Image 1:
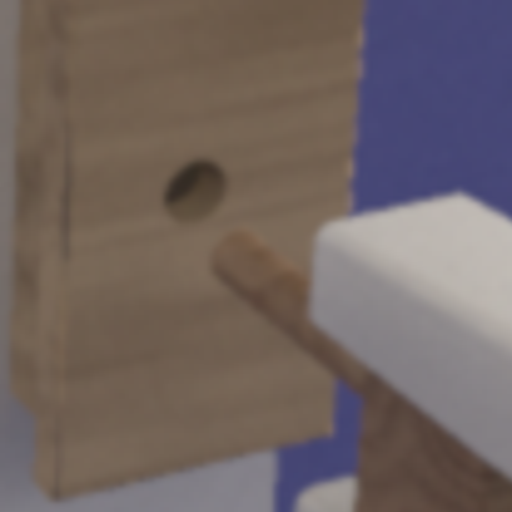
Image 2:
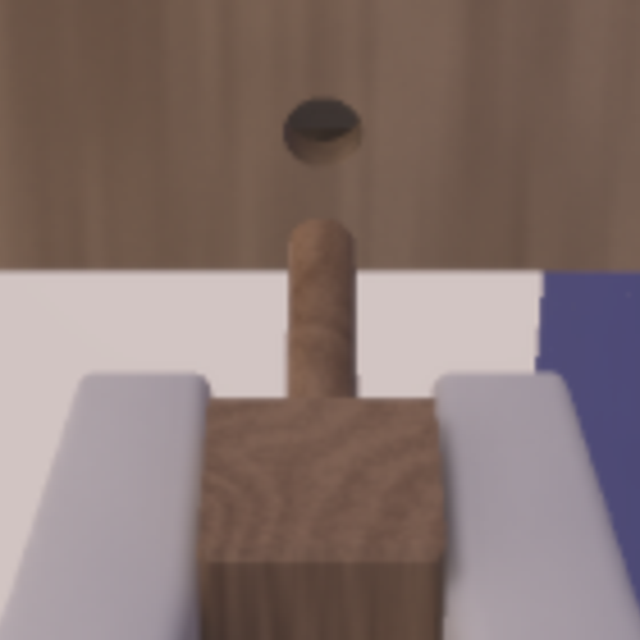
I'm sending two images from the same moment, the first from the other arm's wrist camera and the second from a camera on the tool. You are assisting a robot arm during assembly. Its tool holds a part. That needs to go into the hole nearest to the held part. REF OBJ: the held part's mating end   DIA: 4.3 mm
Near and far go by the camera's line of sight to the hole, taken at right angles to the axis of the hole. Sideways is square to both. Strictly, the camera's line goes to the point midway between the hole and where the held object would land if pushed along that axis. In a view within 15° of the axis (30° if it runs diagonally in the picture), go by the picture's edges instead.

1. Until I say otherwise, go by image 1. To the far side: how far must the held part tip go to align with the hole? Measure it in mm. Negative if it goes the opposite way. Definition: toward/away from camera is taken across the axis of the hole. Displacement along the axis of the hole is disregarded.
+2.0
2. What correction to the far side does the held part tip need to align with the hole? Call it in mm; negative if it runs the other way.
+2.0
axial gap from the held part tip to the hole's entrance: 10.6 mm
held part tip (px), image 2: (321, 247)
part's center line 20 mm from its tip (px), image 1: (385, 377)
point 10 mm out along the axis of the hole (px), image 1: (263, 246)
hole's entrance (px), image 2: (322, 132)
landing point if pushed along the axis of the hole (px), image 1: (164, 197)
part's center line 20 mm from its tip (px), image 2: (321, 423)
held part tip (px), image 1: (236, 255)
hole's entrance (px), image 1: (195, 192)
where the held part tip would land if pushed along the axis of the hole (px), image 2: (321, 167)
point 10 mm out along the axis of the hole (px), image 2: (323, 206)
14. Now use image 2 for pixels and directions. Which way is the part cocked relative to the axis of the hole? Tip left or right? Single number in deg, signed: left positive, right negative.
0
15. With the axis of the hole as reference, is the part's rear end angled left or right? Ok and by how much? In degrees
0°
